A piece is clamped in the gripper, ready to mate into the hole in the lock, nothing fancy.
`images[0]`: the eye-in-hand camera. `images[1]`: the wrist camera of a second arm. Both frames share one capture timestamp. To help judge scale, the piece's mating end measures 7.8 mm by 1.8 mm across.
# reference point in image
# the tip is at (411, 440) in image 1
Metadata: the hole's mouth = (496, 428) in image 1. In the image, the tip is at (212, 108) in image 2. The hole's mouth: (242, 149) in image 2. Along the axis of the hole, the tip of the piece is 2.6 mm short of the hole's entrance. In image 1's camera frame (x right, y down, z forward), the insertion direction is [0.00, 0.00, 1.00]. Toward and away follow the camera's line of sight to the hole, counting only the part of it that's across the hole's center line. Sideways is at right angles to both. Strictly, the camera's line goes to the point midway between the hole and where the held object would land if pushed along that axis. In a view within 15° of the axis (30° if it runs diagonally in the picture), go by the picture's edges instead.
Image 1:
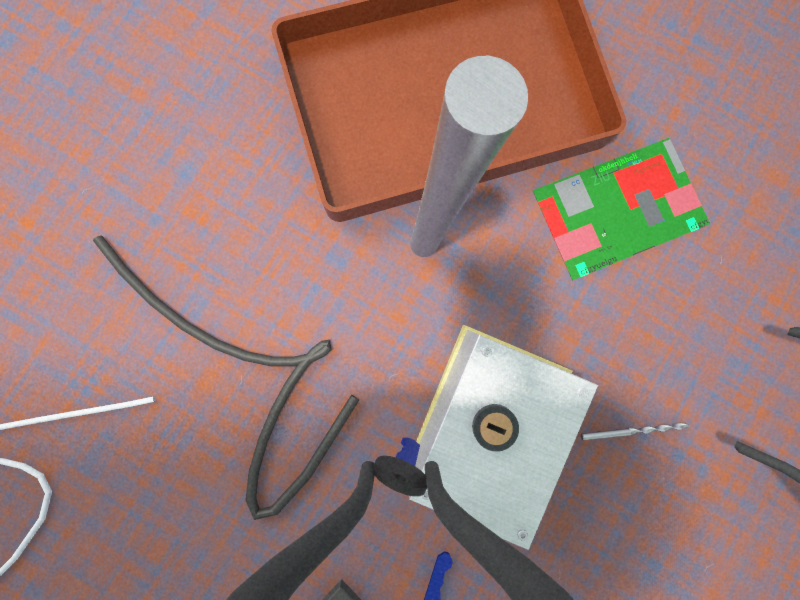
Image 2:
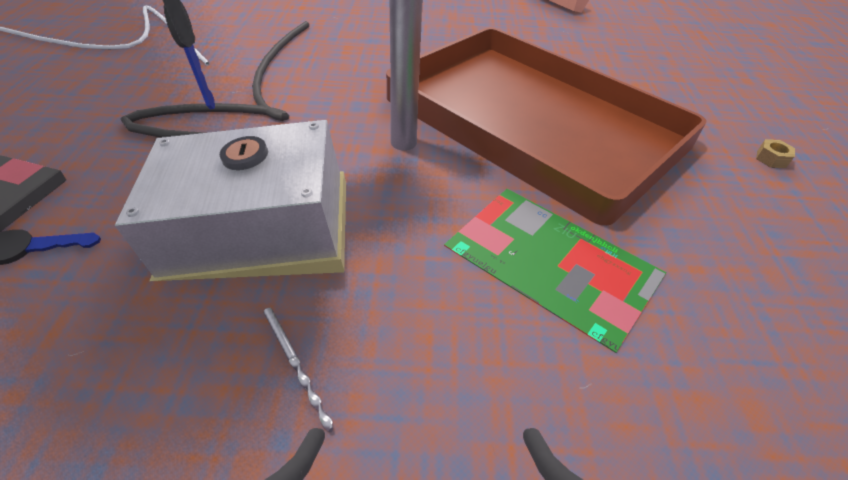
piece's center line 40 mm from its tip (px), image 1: (399, 478)
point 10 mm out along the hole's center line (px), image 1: (502, 436)
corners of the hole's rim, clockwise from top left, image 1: (488, 422), (506, 430), (504, 435), (486, 427)
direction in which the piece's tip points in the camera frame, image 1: [0.12, 0.04, 0.99]
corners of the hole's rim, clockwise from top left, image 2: (241, 143), (247, 143), (244, 155), (238, 155)
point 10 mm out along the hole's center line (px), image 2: (234, 129)
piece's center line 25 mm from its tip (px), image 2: (191, 53)
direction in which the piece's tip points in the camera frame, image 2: [0.09, 0.76, 0.64]
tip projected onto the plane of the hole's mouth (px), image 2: (214, 112)
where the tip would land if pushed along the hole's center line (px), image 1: (411, 438)
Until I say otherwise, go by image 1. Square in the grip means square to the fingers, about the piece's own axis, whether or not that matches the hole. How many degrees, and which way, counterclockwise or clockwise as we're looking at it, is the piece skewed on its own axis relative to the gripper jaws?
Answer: 22 degrees clockwise
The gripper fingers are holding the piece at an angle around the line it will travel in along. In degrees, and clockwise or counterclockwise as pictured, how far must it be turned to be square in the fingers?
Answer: 22 degrees, counterclockwise
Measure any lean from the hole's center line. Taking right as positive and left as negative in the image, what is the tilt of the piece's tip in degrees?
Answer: 6°
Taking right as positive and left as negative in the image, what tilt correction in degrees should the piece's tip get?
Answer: -6°
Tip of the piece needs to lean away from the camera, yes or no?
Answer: No
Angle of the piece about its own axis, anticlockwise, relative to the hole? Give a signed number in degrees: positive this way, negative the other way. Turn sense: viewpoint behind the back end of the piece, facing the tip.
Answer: 1
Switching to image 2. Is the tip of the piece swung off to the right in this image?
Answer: No.
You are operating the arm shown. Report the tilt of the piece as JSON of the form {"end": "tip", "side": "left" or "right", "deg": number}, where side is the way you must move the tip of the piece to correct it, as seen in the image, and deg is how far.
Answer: {"end": "tip", "side": "right", "deg": 2}
